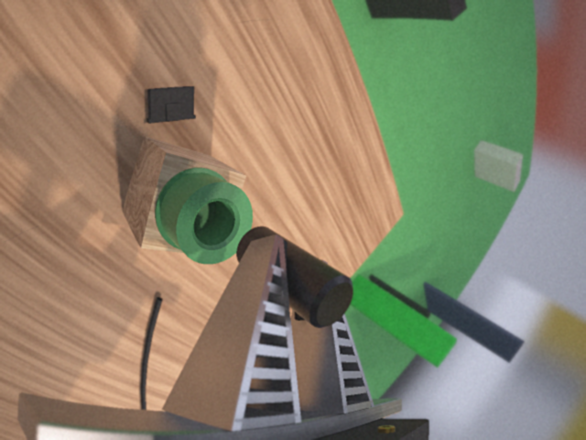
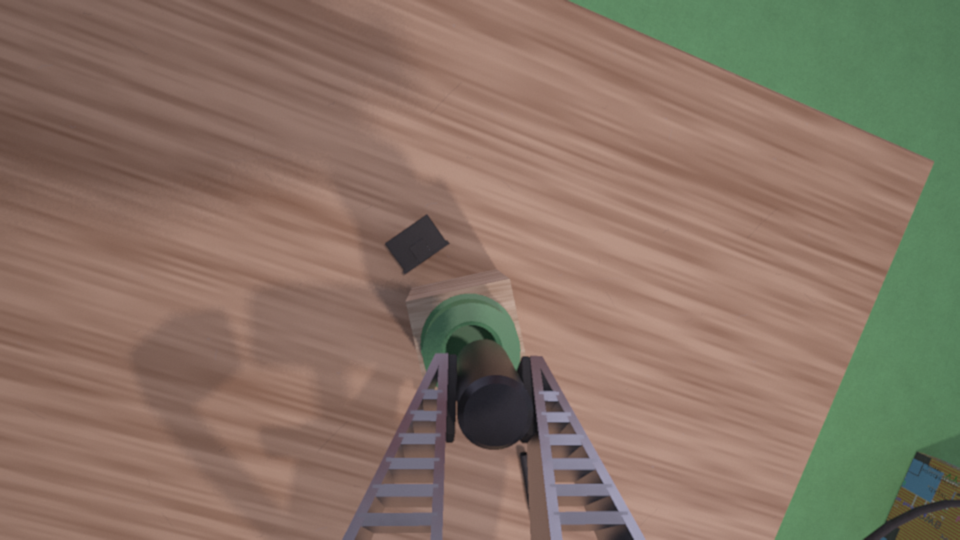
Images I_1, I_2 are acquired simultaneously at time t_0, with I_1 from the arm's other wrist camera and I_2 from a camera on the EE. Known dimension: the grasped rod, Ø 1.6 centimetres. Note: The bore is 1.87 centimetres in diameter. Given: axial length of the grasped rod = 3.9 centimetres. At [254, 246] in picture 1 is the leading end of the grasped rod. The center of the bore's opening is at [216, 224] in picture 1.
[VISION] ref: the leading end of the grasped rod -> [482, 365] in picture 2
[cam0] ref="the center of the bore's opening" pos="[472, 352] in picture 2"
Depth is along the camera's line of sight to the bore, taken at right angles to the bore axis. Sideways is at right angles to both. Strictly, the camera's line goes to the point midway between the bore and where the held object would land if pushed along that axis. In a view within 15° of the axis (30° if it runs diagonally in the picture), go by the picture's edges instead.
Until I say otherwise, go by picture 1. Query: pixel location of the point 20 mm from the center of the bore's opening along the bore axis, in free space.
[243, 243]
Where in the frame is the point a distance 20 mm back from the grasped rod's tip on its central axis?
[290, 273]
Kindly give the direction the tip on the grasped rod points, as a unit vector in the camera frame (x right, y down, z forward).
[-0.62, -0.33, 0.71]
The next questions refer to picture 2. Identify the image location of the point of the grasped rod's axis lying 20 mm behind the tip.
[488, 386]
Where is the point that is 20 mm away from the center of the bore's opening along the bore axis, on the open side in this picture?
[475, 365]
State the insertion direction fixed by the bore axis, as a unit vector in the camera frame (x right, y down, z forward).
[-0.08, -0.03, 1.00]
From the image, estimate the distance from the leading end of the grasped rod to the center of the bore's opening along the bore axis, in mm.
24.2
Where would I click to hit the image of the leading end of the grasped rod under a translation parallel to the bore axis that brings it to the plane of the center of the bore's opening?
[477, 349]
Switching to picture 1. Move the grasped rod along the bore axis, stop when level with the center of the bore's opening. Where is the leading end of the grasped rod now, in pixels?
[221, 224]
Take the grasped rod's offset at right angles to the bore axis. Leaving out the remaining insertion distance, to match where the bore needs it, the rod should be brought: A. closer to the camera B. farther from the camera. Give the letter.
A
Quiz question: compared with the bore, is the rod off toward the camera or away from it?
Away from it
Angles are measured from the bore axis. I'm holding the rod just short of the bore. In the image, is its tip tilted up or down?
Up
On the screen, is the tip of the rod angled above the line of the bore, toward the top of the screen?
Yes
